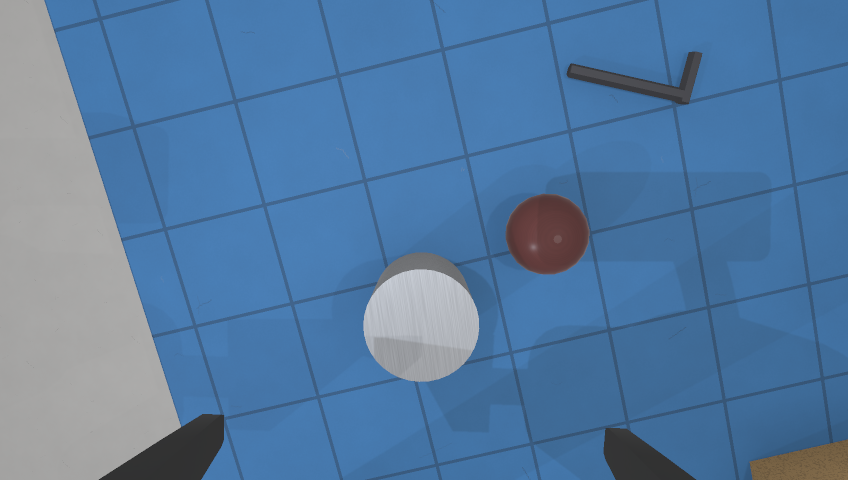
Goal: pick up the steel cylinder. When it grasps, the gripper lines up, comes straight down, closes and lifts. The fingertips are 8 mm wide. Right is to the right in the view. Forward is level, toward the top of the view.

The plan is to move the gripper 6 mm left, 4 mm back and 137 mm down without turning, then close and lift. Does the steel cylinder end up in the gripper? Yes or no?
Yes
